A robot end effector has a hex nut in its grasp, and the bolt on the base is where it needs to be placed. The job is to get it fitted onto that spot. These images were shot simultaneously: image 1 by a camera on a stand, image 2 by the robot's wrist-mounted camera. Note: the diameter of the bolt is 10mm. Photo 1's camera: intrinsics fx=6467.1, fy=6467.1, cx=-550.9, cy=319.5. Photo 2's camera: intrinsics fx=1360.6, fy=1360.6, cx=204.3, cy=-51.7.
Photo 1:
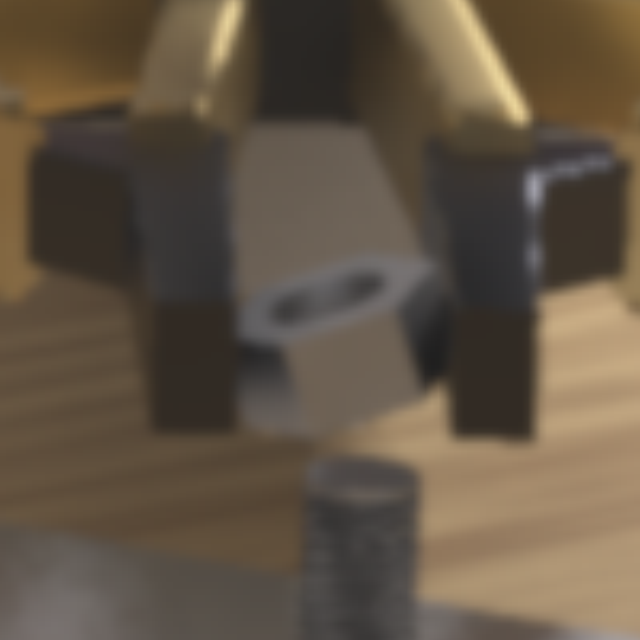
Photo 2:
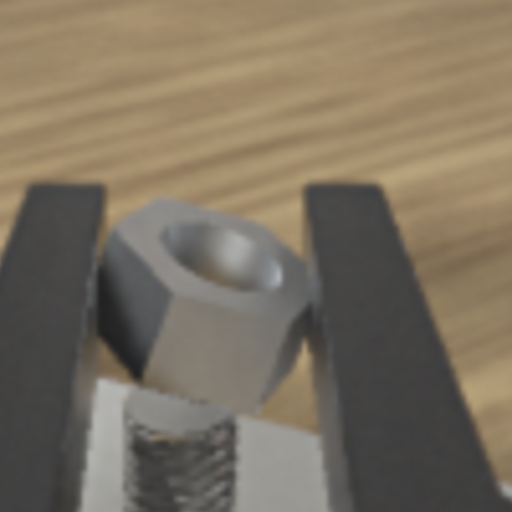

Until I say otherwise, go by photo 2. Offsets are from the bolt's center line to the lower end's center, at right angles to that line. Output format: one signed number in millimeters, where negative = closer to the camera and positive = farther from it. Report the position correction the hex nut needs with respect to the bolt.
1.6
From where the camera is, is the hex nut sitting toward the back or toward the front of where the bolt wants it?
front
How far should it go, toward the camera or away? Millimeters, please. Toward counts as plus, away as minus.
-1.6 mm
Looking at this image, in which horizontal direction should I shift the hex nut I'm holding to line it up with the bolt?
To the left.
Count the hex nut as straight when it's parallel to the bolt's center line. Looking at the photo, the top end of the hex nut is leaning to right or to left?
right
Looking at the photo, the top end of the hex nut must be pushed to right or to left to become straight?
left
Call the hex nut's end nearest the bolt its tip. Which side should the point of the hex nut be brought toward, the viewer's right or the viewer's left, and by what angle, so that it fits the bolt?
The viewer's right, 19°
